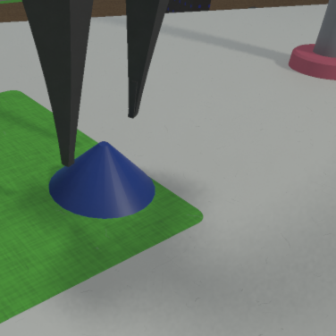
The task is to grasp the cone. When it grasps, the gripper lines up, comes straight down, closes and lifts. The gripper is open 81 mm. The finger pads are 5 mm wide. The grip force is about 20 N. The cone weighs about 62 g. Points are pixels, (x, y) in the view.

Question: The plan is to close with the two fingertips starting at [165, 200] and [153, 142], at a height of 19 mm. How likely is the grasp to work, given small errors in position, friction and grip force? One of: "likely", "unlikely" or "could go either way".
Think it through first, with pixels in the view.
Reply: Way in: clear.
Between the pads: nothing. They close 17 mm short of it.
Answer: unlikely
